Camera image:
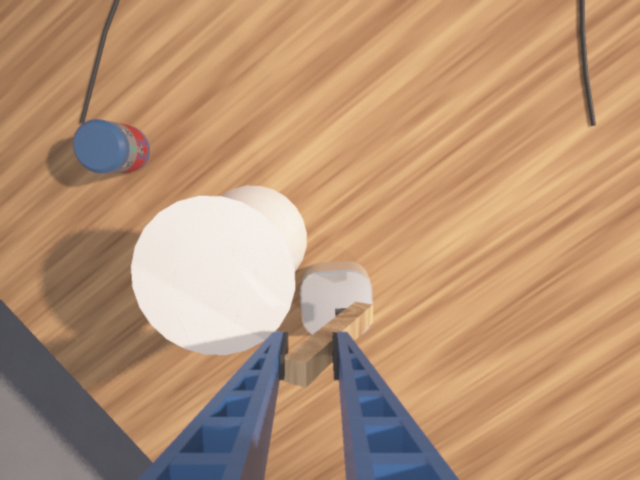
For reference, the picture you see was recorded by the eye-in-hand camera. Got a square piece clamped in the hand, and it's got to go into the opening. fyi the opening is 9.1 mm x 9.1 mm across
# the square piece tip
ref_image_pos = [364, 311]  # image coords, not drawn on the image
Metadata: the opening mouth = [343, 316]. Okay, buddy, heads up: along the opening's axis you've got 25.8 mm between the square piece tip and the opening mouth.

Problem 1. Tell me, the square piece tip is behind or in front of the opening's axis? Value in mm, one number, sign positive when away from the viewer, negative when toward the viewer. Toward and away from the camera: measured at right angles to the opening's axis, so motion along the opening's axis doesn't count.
-10.7

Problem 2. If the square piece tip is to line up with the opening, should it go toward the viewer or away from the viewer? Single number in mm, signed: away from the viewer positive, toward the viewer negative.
10.7

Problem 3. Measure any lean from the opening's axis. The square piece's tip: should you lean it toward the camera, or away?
toward

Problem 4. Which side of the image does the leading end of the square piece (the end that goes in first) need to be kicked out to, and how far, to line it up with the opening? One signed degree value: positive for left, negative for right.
25°

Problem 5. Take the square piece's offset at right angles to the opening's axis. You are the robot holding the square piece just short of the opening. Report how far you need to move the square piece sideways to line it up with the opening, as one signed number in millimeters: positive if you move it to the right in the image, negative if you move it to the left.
-10.2 mm

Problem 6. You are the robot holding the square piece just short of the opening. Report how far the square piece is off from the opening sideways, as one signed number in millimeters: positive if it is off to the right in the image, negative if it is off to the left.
+10.2 mm
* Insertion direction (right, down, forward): [0.02, -0.18, 0.98]
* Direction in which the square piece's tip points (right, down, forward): [0.45, -0.16, 0.88]
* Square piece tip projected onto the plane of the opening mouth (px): [360, 294]
